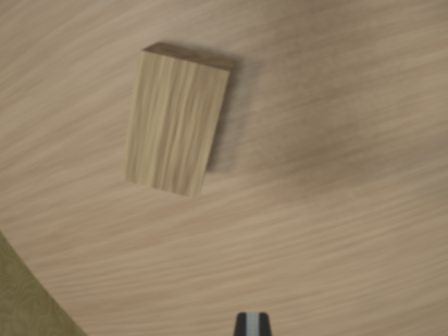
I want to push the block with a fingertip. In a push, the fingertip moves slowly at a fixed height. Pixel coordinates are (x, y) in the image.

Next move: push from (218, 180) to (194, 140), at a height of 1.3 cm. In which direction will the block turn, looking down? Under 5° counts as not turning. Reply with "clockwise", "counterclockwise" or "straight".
clockwise
